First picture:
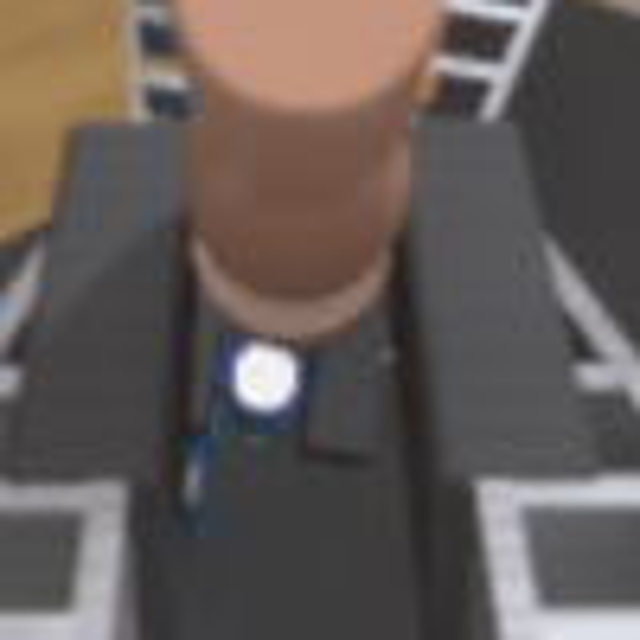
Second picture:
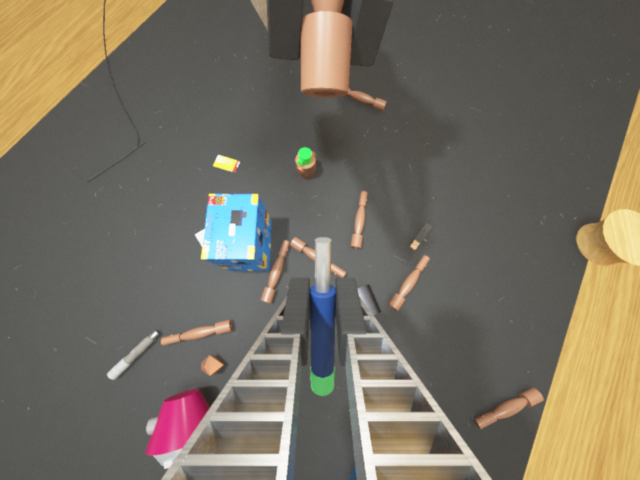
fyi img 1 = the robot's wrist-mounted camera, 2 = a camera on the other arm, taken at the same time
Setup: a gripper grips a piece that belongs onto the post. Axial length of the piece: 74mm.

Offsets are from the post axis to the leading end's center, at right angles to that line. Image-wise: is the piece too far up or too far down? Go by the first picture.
Too far up
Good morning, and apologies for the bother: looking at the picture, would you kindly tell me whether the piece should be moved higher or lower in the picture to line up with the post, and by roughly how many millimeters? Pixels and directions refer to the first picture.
Lower, by 6 mm
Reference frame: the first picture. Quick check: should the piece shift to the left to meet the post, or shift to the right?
It should shift to the left.
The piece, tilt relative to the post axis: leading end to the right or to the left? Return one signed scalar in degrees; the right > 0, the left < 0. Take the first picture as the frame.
+2
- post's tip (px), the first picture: (265, 375)
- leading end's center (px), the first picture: (290, 262)
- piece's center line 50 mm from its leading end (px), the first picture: (298, 131)
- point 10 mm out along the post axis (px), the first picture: (267, 371)
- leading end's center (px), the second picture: (324, 93)
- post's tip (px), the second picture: (323, 240)
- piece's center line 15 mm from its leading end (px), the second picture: (326, 25)
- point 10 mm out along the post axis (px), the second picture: (323, 213)
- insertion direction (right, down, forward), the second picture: [0.00, 0.93, 0.36]
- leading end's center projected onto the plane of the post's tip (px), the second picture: (323, 246)
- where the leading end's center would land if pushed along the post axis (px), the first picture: (274, 311)
